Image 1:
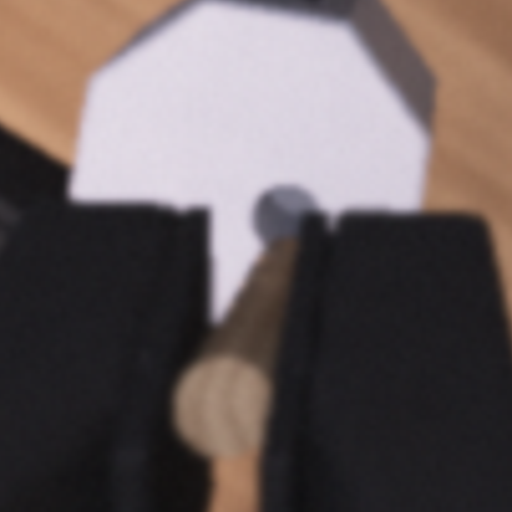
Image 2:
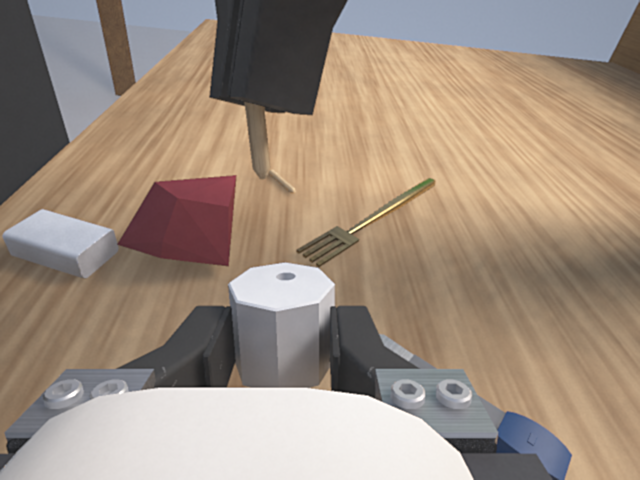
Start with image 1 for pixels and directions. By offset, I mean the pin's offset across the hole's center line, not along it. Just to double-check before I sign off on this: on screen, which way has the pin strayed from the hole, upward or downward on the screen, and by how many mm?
Upward, 4.3 mm
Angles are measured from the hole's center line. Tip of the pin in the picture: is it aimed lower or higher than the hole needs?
lower
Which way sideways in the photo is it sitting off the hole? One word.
right
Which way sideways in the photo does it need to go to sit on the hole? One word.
left
